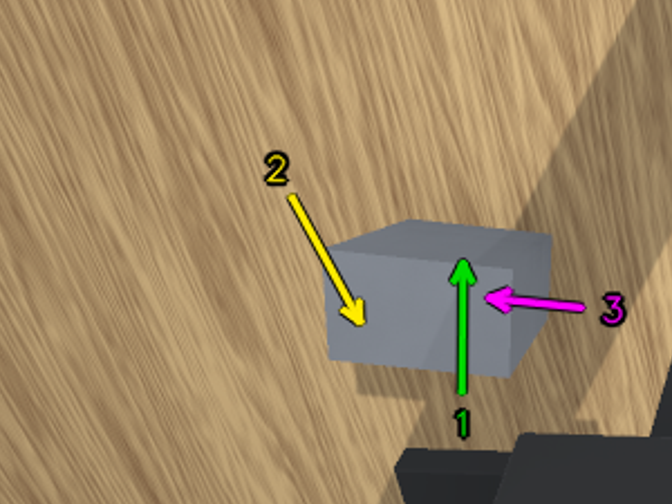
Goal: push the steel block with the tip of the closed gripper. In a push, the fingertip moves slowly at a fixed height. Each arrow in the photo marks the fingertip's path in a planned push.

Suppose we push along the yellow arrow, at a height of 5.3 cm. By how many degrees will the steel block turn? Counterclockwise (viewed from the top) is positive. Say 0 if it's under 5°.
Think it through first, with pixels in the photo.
The push goes from (291, 197) to (359, 321).
In the photo, it goes mostly down.
The center of mass is at (453, 289). Projected to the push's height, it's at (436, 302).
The push's line passes left of the center of mass.
Pushing down, left of the center of mass, turns it counterclockwise.
Answer: 16
